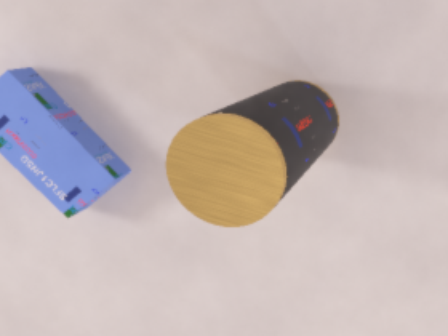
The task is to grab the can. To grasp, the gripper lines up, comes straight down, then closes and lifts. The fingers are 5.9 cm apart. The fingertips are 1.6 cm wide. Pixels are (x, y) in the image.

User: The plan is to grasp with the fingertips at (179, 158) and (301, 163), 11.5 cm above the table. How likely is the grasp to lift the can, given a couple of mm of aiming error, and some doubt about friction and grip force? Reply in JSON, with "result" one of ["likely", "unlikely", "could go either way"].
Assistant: {"result": "likely"}
